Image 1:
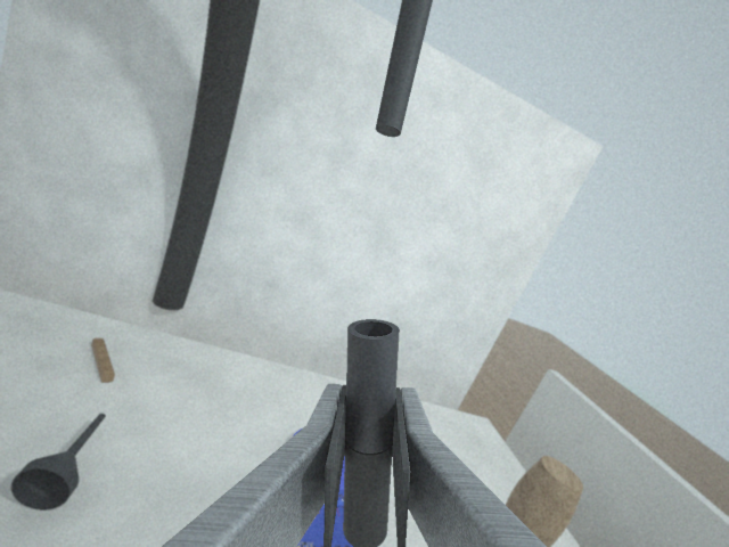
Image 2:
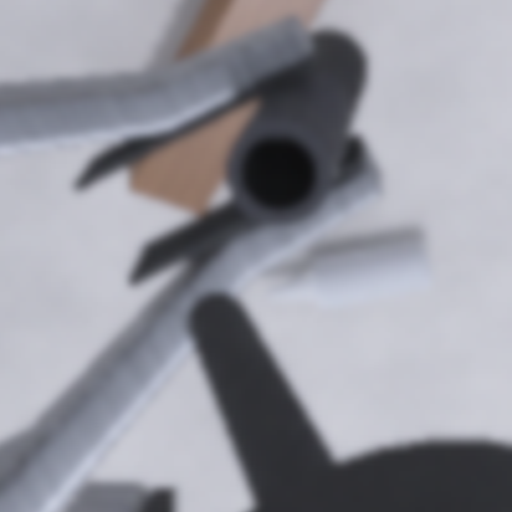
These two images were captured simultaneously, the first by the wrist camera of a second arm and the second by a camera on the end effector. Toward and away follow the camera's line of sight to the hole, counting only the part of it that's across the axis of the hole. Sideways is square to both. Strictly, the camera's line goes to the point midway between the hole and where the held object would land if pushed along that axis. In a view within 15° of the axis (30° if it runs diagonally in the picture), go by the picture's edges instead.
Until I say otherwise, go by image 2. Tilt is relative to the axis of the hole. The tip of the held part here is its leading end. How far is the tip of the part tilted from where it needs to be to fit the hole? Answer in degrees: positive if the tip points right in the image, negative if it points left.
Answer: -17.9°
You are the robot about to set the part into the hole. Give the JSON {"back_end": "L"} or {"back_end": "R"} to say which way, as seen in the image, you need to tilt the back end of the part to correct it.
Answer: {"back_end": "L"}
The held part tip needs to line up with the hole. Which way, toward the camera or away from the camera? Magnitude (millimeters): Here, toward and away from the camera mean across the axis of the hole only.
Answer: toward, 2 mm
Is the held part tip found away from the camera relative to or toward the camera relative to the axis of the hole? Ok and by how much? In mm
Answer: away, 2 mm
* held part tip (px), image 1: (388, 131)
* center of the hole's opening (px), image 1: (373, 328)
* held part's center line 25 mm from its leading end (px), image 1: (411, 25)
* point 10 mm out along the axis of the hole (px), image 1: (375, 292)
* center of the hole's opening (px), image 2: (278, 173)
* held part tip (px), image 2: (216, 320)
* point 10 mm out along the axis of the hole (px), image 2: (268, 194)
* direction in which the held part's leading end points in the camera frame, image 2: [-0.31, -0.18, 0.93]
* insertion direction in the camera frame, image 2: [0.02, -0.16, 0.99]
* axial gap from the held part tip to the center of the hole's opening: 49 mm
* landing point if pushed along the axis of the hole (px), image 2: (278, 185)
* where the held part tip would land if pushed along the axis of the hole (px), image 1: (379, 330)
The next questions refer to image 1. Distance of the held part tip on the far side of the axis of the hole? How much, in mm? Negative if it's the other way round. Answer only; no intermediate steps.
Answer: -1
